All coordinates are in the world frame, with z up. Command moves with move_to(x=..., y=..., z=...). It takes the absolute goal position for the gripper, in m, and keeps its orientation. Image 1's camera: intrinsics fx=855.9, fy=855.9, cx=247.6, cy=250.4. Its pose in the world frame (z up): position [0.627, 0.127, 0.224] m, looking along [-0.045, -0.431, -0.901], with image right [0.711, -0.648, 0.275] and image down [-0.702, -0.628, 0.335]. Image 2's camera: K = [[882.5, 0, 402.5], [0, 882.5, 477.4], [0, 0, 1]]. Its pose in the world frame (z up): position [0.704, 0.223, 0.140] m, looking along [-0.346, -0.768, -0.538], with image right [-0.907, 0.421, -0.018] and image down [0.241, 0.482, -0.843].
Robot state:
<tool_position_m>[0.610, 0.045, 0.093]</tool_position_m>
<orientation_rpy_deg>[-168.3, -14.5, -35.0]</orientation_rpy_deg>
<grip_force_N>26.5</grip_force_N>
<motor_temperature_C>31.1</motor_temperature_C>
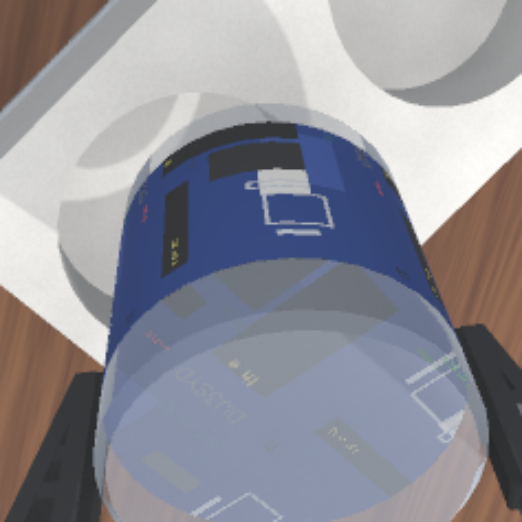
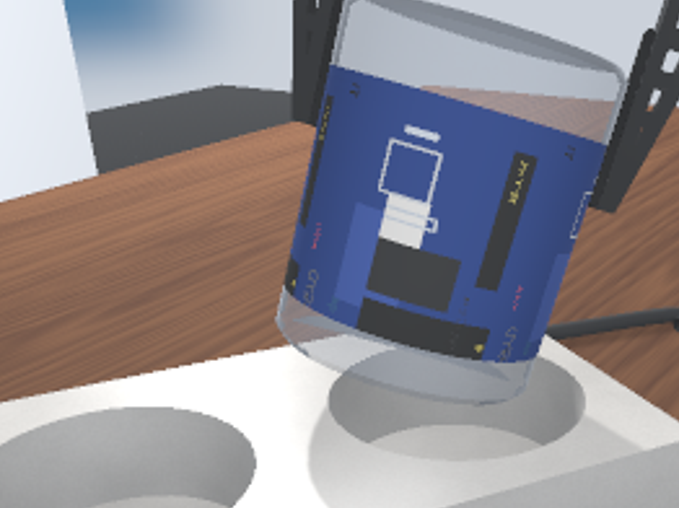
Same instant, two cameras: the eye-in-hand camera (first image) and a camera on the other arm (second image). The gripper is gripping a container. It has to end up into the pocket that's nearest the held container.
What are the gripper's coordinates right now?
[0.610, 0.045, 0.093]
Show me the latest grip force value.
26.5 N
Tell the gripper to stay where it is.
move_to(x=0.610, y=0.045, z=0.093)
